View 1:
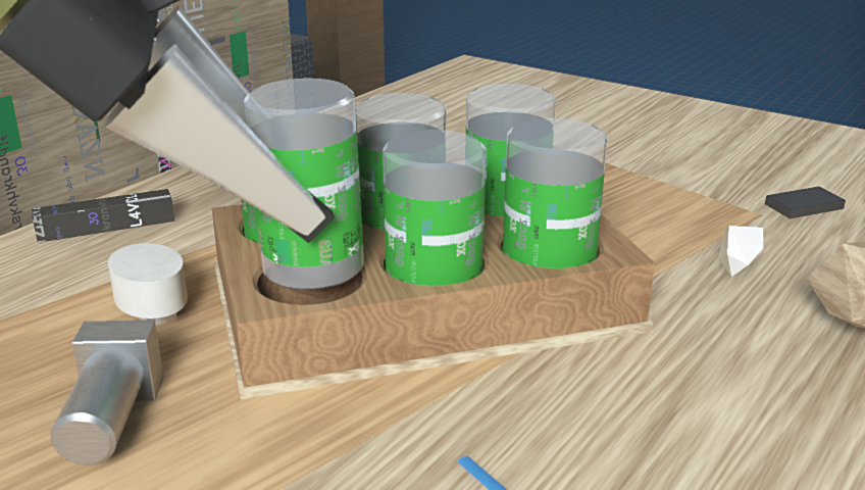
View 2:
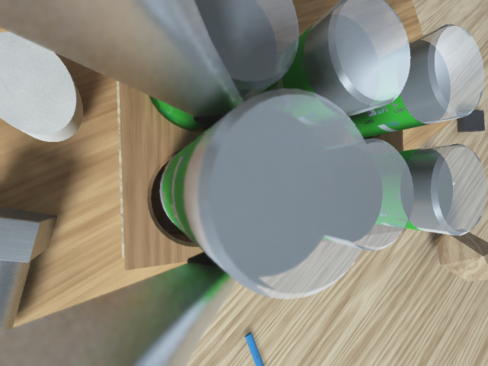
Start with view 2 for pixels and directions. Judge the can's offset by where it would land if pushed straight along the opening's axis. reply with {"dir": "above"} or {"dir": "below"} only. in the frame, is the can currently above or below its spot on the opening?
{"dir": "above"}
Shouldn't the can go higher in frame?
No
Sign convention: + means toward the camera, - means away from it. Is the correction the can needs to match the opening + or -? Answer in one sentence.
The correction is +.
